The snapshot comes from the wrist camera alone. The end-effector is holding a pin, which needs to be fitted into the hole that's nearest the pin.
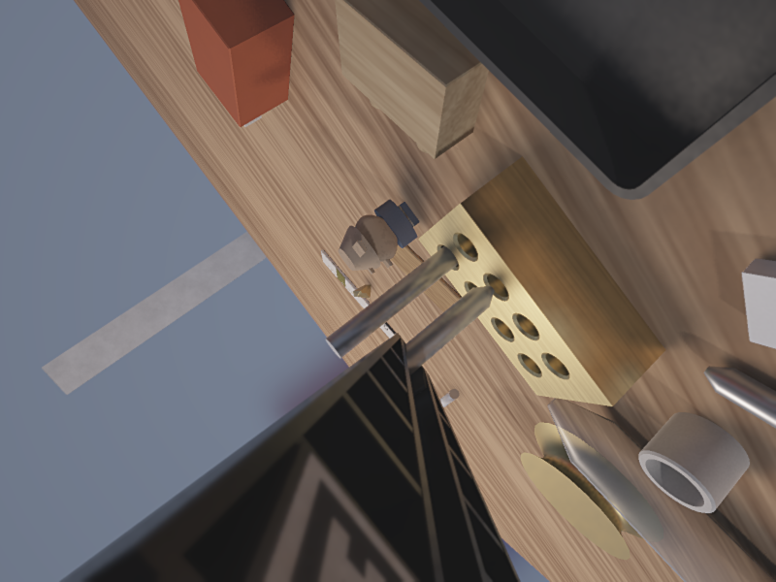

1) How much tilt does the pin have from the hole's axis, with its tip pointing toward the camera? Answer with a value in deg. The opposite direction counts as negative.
0

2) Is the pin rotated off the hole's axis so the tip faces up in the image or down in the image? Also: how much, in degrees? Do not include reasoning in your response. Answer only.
0 degrees

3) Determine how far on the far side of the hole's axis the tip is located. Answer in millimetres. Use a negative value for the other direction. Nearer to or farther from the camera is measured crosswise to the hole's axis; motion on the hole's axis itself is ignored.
+2
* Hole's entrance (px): (495, 287)
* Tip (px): (491, 288)
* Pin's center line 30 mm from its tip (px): (424, 345)
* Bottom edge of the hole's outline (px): (505, 298)
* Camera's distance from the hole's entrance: 15.4 cm
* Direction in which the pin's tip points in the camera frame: [0.76, -0.59, 0.28]
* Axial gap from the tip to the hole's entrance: 1 mm
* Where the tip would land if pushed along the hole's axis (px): (492, 287)
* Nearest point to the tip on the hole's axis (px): (494, 288)
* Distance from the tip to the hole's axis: 2 mm
